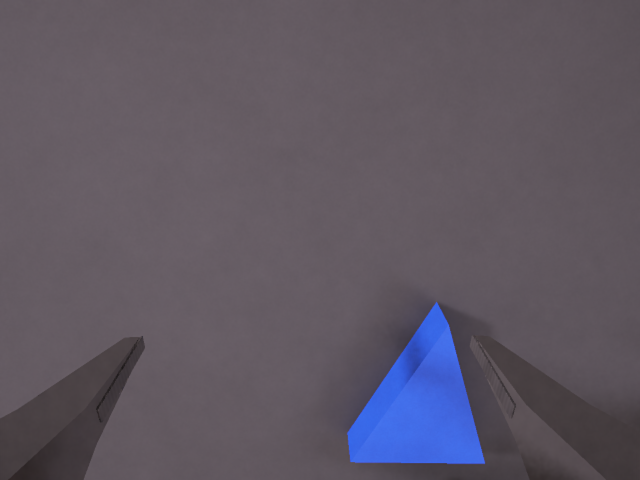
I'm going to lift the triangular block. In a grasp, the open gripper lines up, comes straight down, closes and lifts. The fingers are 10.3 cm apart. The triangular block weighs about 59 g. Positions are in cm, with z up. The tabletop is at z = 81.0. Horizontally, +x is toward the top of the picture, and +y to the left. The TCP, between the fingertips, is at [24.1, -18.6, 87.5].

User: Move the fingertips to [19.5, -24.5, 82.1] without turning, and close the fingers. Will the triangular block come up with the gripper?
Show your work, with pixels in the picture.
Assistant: Open fingertips: [326, 344] and [533, 343]
Their height above the table: 1.1 cm
Way in: clear.
The fingers overlap it by 0.8 cm from their tips.
Width at the pads: 1.5 cm
Once gripped, the pads press on it about 20° from head-on.
Weight: about 59 g
Center of mass: [422, 408], 4.5 cm horizontally from the middle of where it's gripped
The pads can hold that.
Answer: Yes

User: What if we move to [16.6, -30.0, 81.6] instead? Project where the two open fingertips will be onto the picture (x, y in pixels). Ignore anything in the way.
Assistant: [427, 380] and [616, 378]

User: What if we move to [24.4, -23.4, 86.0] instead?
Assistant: [299, 305] and [591, 305]

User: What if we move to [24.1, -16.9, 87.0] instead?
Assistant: [98, 331] and [413, 329]

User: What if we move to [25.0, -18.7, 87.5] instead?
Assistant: [142, 319] and [478, 319]

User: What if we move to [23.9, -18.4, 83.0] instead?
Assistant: [181, 276] and [425, 276]

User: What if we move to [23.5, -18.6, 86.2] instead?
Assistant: [162, 331] and [453, 330]

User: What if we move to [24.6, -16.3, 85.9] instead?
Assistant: [91, 301] and [391, 301]
